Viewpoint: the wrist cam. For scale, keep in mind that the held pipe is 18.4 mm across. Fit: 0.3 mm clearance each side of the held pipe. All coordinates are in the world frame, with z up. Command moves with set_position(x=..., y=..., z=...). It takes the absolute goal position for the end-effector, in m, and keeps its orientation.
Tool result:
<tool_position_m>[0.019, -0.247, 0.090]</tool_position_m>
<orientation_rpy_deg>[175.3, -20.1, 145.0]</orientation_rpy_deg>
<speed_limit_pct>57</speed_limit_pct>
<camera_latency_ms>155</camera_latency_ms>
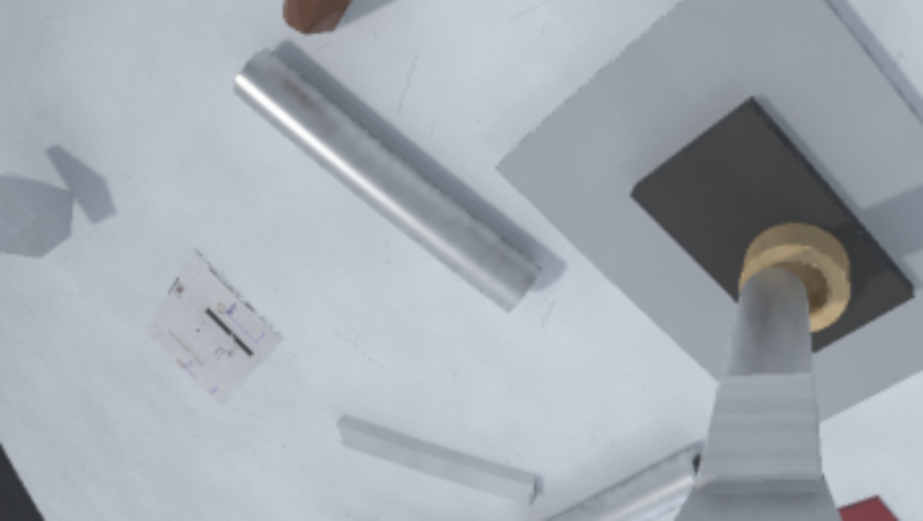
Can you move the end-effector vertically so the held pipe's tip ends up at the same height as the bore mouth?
set_position(x=0.019, y=-0.247, z=0.085)
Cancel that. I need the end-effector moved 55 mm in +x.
set_position(x=0.074, y=-0.247, z=0.090)
